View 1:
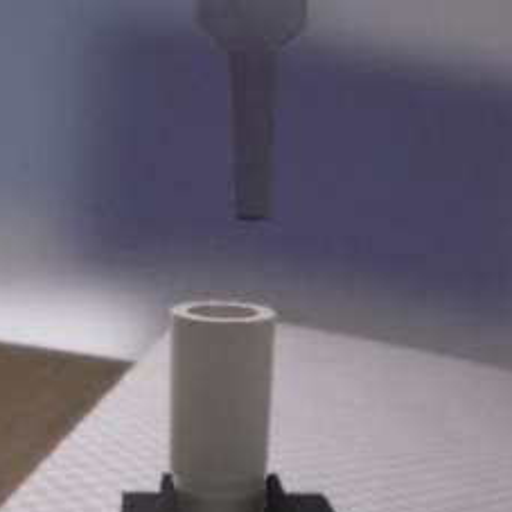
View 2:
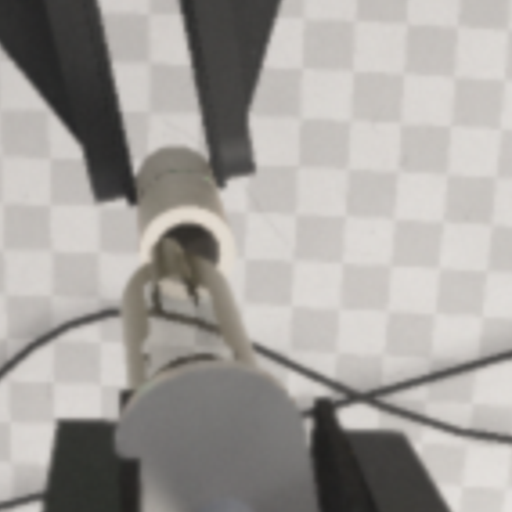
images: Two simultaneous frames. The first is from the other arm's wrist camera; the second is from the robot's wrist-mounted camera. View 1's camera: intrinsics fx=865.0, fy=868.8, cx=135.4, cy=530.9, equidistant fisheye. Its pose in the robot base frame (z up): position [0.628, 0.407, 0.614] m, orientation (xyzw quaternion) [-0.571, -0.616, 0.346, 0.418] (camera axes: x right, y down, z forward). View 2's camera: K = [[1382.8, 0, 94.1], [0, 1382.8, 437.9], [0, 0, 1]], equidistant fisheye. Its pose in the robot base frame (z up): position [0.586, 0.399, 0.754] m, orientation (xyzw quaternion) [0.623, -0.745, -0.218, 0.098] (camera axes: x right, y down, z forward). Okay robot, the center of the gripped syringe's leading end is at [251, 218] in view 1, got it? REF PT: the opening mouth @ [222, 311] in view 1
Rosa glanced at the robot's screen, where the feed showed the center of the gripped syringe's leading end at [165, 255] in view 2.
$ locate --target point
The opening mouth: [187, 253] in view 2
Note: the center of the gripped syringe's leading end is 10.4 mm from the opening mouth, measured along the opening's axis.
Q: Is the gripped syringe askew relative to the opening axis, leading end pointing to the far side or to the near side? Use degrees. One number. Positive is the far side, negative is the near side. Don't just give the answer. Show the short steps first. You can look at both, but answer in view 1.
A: Leading end at [251, 218]
20 mm back along its center line: [250, 23]
If it were straight, that would be at [255, 24]
The difference has a component of 0.9 px to the near side
At about 1.38 px/mm, that's 0.9 / 1.38 = 0.7 mm
Its tail end leans asin(0.7 / 20) = 2° that way, so its leading end points to the far side
=> 2
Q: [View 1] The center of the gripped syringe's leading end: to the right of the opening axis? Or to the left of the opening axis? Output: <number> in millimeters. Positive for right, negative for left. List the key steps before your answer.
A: Leading end at [251, 218], opening at [222, 311]
Gap along the axis ≈ 10.4 mm
Pushed straight in, it lands at [248, 318]
Its miss has a component of 26.0 px right
Scale that way ≈ 9.46 px/mm
Offset = 26.0 / 9.46 = 2.7 mm
=> 2.7
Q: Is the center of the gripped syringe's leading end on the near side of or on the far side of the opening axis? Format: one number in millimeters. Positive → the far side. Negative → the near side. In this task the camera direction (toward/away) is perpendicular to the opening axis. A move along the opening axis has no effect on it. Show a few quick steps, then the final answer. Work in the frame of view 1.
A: View 1: leading end at [251, 218], opening at [222, 311]
View 2: leading end at [165, 255], opening at [187, 253]
Let g be the gap along the axis, d the offset away from view 1's camera, and s the offset to the right in view 1
s ≈ 2.7 mm
In view 1 it looks 9.6 mm out along the axis: 0.98 g + 0.19 d = 9.6
In view 2 it looks -0.2 mm out along the axis: 0.29 g + 0.95 d - 0.1 s = -0.2
Solving: g = 10.4 mm, d = -3.1 mm
=> -3.1
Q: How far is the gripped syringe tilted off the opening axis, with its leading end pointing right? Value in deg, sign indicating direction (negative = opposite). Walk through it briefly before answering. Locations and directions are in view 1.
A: Leading end at [251, 218]
20 mm back along its center line: [250, 23]
If it were straight, that would be at [255, 24]
The difference has a component of 4.9 px left
At about 10.21 px/mm, that's 4.9 / 10.21 = 0.5 mm
Its tail end leans asin(0.5 / 20) = 1° that way, so its leading end points right
=> 1
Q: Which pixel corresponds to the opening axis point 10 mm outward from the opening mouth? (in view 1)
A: [225, 218]
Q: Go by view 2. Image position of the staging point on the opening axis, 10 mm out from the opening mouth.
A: [192, 279]
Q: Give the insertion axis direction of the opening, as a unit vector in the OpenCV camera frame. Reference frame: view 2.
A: [0.01, -0.41, 0.91]
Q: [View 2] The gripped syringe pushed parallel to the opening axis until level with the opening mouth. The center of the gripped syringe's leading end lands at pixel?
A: [162, 229]
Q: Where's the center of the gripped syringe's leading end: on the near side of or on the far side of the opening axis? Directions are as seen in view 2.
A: near side
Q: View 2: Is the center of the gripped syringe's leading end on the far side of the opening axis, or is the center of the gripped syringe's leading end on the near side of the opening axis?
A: near side
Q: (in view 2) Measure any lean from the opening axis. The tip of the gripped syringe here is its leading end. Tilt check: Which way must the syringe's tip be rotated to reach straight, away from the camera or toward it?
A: The tip must be rotated 2° toward the camera.
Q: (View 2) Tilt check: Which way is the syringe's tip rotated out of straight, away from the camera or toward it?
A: The tip is rotated 2° away from the camera.
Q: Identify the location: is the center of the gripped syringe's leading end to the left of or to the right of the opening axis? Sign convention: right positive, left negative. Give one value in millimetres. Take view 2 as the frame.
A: -2.5
